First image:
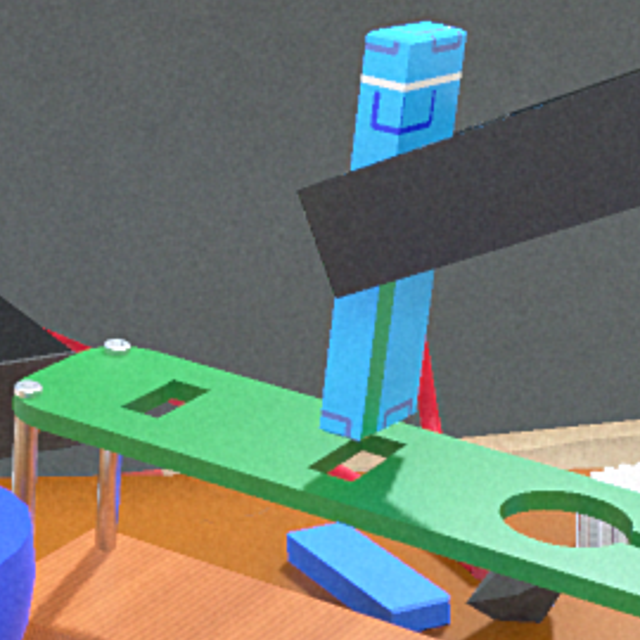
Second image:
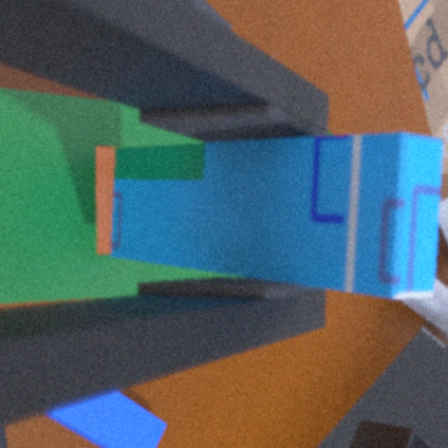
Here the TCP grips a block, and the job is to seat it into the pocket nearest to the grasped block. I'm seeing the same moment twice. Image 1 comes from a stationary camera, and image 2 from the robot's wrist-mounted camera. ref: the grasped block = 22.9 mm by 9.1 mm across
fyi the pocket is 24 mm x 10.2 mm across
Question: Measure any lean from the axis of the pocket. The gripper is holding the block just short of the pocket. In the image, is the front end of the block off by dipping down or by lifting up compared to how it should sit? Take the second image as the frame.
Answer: up
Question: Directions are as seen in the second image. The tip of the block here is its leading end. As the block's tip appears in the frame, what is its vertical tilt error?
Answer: Tip tilted up
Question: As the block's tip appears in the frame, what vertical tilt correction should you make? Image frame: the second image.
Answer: Tip tilted down
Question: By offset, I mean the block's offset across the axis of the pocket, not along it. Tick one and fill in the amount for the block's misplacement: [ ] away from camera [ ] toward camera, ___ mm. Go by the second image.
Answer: Toward camera, 1.0 mm
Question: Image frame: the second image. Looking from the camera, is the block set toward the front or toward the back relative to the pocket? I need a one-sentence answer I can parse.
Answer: It is set toward the front.
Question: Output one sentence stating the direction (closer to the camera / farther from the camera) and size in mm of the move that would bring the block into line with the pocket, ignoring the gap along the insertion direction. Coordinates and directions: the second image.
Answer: Move it 1.0 mm farther from the camera.
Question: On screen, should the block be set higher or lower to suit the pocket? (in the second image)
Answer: higher
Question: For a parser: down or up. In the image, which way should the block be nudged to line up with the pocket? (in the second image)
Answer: up
